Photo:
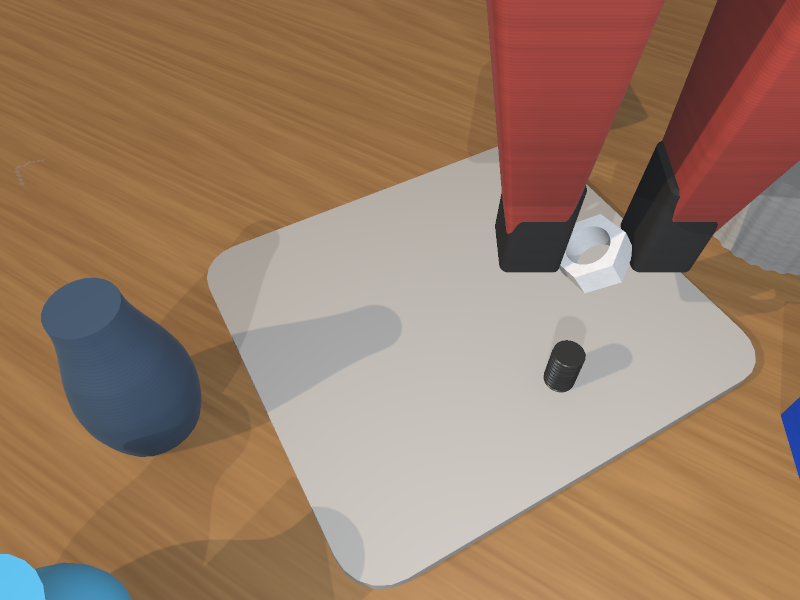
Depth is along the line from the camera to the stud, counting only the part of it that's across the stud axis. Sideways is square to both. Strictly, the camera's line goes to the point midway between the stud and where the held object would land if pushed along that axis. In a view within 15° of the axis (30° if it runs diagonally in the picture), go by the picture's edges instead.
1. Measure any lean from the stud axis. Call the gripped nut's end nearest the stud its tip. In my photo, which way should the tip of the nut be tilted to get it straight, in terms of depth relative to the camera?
Toward the camera
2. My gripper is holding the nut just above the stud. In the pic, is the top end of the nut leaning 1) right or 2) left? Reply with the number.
2
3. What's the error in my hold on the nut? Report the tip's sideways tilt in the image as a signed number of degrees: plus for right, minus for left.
27°
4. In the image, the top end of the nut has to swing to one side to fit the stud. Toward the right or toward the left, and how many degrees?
Toward the right, 27°
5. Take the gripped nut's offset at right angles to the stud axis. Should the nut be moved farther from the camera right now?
No
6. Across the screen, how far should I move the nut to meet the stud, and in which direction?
1 mm to the right
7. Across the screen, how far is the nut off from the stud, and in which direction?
1 mm to the left
